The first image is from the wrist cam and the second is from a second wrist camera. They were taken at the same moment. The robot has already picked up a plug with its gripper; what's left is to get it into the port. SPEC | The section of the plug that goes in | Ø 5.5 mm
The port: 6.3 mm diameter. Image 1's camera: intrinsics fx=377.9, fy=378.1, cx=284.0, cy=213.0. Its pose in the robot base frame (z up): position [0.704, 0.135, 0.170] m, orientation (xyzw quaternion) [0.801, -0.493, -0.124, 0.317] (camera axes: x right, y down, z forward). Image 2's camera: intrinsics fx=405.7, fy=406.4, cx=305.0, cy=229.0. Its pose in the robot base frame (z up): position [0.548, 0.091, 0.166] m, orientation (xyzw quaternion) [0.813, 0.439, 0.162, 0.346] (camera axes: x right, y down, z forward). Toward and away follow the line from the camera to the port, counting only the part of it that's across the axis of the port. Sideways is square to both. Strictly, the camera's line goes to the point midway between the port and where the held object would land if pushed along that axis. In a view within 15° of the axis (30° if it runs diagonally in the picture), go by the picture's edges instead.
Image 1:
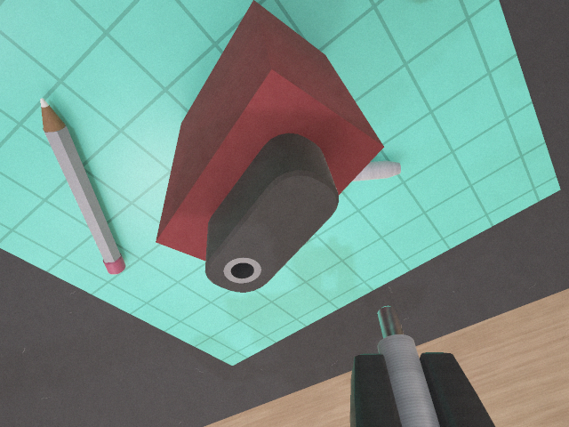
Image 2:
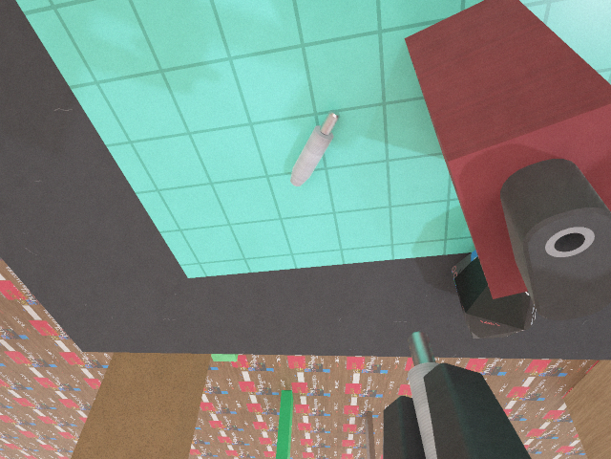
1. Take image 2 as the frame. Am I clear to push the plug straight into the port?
No. Tilt the plug's rear end 4.9° to the left and 3.6° further from the camera, pivoting on its tip. Move the plug 40.0 mm to the right and 12.6 mm nearer to the camera. Then slide it straight in.
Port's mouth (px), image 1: (242, 270)
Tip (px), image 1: (386, 309)
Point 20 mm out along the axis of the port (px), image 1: (245, 336)
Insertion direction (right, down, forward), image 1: [-0.11, -0.63, 0.77]
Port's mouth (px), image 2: (569, 242)
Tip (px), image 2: (417, 335)
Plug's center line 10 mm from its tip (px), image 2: (426, 369)
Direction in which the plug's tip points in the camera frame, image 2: [-0.01, -0.63, 0.77]
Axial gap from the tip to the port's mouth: 7.5 mm
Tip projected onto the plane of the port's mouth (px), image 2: (413, 312)
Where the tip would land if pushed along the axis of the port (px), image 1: (378, 289)
